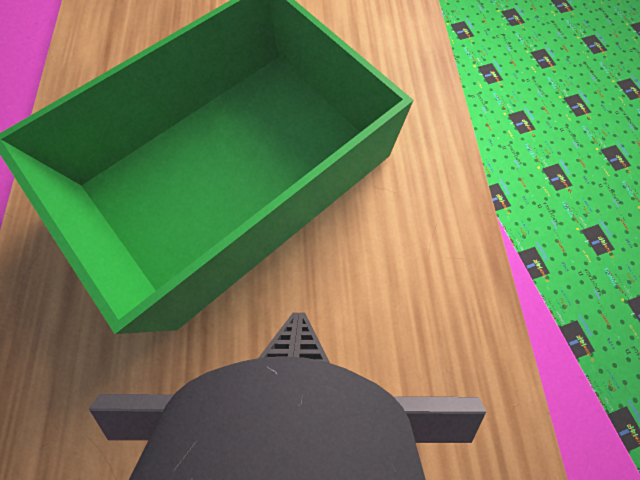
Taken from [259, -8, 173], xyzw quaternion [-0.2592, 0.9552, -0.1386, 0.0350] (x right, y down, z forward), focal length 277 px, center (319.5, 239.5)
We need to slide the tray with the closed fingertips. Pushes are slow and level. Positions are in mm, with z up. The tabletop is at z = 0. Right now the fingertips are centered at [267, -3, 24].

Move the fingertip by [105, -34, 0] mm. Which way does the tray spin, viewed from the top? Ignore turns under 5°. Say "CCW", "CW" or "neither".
CW

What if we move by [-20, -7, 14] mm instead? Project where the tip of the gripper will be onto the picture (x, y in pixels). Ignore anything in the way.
[342, 330]
